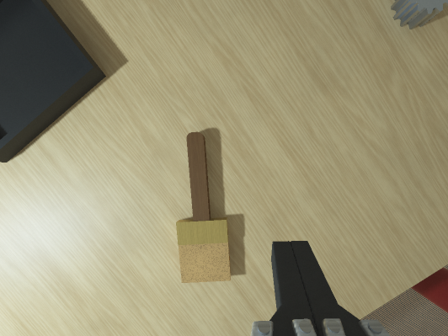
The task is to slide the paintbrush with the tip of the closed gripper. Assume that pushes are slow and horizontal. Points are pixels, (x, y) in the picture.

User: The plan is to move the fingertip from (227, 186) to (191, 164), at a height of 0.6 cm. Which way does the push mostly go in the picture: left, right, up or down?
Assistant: left

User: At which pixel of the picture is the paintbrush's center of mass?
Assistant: (202, 225)

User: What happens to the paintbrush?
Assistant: It slides, and turns counterclockwise by about 15° (seen from above).
